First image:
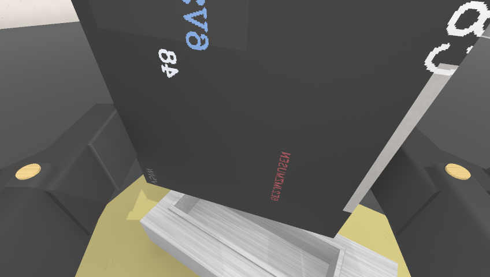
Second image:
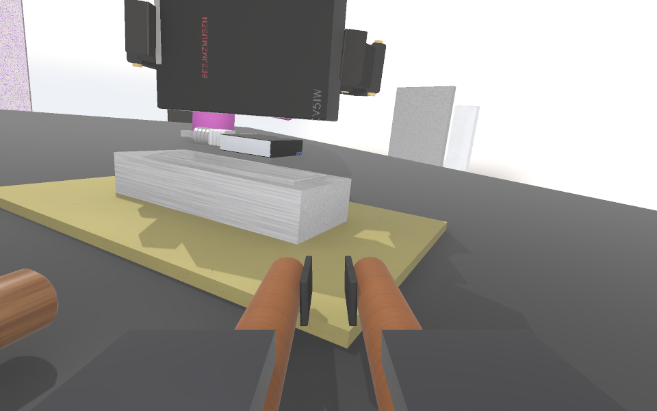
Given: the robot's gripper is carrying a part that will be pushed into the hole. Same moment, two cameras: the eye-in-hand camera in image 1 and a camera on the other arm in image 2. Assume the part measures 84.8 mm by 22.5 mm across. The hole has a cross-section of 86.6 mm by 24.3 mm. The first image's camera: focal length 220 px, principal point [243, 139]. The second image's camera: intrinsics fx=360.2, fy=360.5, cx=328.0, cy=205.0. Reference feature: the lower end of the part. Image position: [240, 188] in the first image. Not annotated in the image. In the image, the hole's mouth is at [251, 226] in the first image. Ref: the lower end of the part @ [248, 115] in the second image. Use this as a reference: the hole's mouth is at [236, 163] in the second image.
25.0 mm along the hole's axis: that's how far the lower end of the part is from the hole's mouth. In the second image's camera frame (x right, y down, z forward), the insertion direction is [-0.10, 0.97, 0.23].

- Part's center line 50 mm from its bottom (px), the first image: [245, 96]
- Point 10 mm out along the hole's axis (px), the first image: [251, 216]
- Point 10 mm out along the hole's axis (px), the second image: [236, 144]
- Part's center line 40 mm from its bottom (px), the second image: [250, 26]
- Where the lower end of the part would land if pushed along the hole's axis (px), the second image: [245, 166]
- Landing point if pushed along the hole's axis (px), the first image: [239, 216]
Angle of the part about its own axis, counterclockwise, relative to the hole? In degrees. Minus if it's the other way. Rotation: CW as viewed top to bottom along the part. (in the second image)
14
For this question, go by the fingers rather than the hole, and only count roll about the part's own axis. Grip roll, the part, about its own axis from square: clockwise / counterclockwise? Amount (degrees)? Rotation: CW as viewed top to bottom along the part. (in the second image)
Clockwise, 17 degrees
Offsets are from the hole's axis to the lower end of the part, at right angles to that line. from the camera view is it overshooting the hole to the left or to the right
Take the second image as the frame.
to the right
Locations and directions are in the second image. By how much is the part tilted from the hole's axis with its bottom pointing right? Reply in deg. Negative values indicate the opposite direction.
1
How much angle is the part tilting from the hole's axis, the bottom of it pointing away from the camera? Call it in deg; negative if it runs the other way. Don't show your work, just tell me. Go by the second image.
-1
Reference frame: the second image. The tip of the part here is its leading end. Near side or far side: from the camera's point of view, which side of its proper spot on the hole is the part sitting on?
Near side
